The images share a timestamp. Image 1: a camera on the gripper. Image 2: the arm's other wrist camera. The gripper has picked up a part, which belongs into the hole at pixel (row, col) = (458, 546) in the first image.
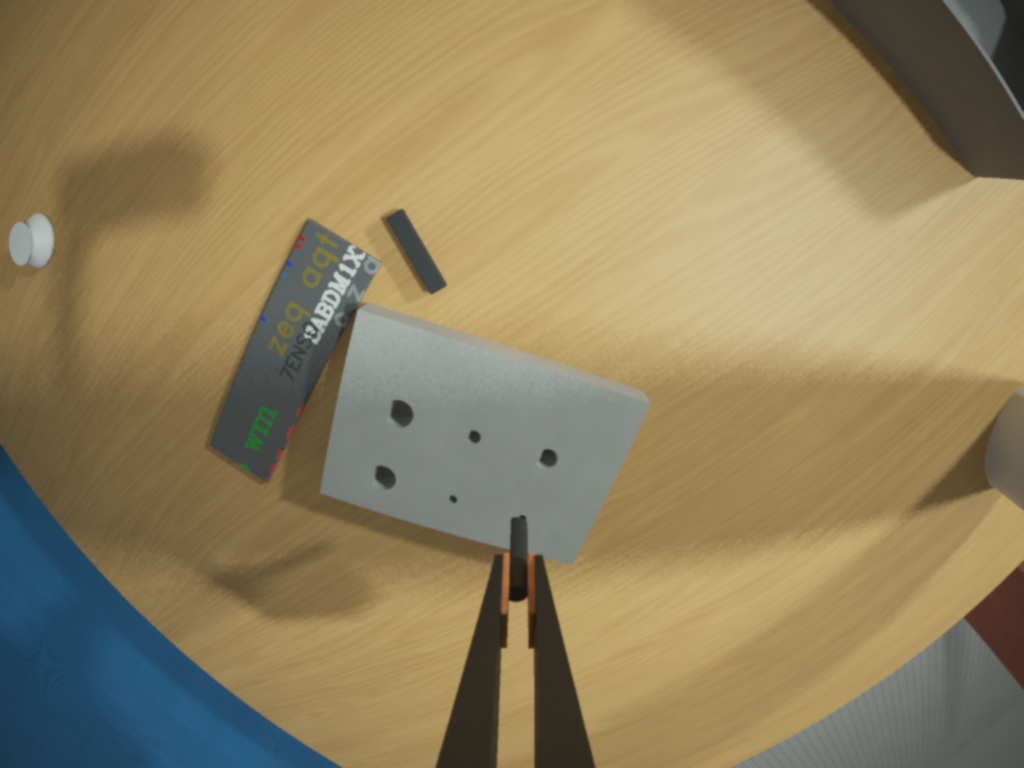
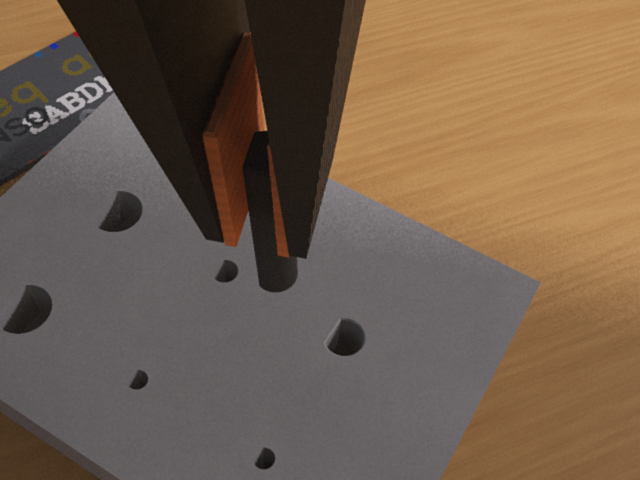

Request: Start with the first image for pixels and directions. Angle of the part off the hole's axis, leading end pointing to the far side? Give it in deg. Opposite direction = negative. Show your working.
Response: If it were straight, the part would be seen about 35° from end-on
It's seen about 39° from end-on
Its tail end leans 39 - 35 = 4° to the far side, so its leading end points to the near side
=> -4

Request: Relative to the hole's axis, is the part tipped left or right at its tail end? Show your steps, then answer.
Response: Leading end at (516, 524)
30 mm back along its center line: (515, 588)
If it were straight, that would be at (518, 584)
The difference has a component of 3.4 px left
At about 3.53 px/mm, that's 3.4 / 3.53 = 1.0 mm
Its tail end leans asin(1.0 / 30) = 2° that way, so its leading end points right
=> left

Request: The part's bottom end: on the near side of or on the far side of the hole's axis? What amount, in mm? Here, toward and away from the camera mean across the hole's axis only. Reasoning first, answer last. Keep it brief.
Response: The first image: leading end at (516, 524), hole at (546, 458)
The second image: leading end at (276, 274), hole at (343, 337)
Let g be the gap along the axis, d the offset away from the first image's camera, and s the offset to the right in the first image
s ≈ -12.5 mm
In the first image it looks 20.2 mm out along the axis: 0.47 g + 0.88 d + 0.06 s = 20.2
In the second image it looks 8.4 mm out along the axis: 0.46 g - 0.89 d + 0.02 s = 8.4
Solving: g = 31.9 mm, d = 6.8 mm
=> far side, 6.8 mm

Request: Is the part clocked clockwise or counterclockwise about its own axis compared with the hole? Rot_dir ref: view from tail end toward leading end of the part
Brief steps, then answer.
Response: Across its leading end, its midline runs from (508, 524) to (525, 524)
Matched to the hole, that would run from (508, 522) to (524, 526)
So it's rolled about 19° counterclockwise
=> counterclockwise

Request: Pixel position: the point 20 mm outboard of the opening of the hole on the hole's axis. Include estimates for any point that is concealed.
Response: (550, 485)

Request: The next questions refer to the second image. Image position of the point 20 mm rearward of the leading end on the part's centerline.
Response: (269, 205)

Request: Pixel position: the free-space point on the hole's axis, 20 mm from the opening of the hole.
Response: (351, 286)

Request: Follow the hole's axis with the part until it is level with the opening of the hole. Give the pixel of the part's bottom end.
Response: (277, 358)

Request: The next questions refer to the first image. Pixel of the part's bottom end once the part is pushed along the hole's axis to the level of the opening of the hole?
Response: (515, 476)

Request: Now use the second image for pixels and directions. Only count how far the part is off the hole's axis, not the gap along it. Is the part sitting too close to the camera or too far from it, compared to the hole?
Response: Too close

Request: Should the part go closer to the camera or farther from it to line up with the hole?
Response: Farther
